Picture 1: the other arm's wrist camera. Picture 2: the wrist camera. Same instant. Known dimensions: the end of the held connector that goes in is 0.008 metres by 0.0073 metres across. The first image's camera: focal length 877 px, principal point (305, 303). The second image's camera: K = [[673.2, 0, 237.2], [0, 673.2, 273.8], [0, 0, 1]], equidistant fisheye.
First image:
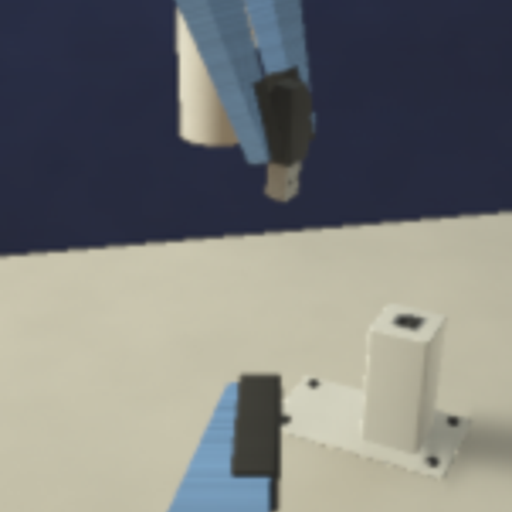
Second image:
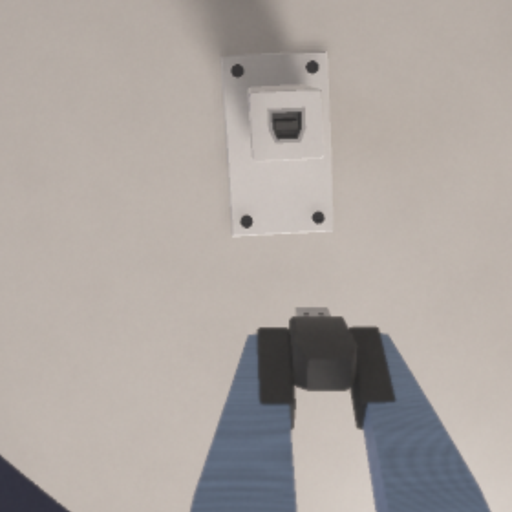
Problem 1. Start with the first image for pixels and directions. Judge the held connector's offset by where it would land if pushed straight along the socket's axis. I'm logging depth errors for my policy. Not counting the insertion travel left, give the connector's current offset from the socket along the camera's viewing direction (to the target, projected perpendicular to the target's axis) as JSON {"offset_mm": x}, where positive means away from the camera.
{"offset_mm": 13.6}

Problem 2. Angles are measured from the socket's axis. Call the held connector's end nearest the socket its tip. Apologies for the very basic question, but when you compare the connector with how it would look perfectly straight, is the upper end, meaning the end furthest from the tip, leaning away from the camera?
No

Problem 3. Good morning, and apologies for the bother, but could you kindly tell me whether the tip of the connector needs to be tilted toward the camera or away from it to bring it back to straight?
Toward

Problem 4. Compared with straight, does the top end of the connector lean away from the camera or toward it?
toward

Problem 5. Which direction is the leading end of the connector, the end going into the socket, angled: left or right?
left

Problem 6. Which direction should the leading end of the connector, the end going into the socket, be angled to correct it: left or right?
right

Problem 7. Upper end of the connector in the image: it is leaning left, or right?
right

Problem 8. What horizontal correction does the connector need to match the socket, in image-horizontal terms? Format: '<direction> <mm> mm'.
right 42.9 mm
